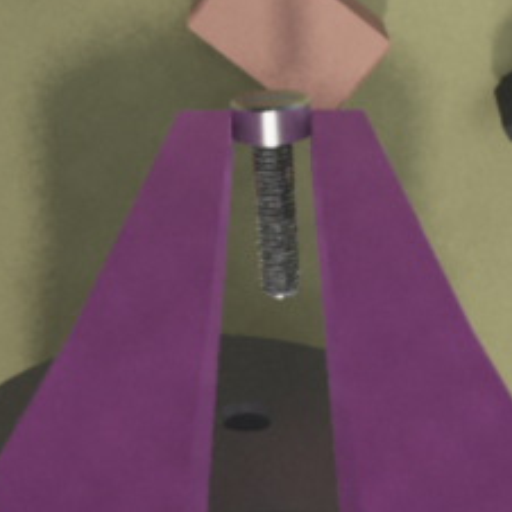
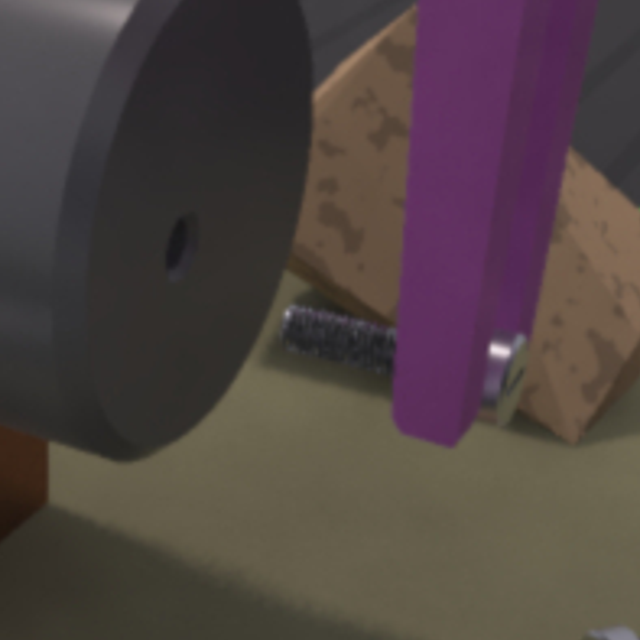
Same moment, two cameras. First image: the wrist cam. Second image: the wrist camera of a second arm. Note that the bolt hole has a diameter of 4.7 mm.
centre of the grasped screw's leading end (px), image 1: [280, 289]
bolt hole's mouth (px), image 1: [246, 416]
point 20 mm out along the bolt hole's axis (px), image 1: [244, 222]
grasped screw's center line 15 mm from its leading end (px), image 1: [272, 142]
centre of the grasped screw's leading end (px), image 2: [288, 326]
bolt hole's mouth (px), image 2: [182, 246]
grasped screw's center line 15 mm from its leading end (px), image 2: [462, 368]
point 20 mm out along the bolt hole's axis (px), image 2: [397, 300]
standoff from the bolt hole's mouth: 12 mm
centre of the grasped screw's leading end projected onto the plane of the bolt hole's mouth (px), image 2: [163, 293]
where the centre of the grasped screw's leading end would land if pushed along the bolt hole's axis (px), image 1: [280, 401]
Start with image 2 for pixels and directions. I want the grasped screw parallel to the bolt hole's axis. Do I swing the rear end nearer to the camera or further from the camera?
nearer
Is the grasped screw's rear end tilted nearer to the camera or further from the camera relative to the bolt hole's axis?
further
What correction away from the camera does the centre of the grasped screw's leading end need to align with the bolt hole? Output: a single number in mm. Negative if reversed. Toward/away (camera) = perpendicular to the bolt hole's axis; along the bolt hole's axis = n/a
2
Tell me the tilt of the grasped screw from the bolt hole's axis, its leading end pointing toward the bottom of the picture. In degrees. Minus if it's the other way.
1
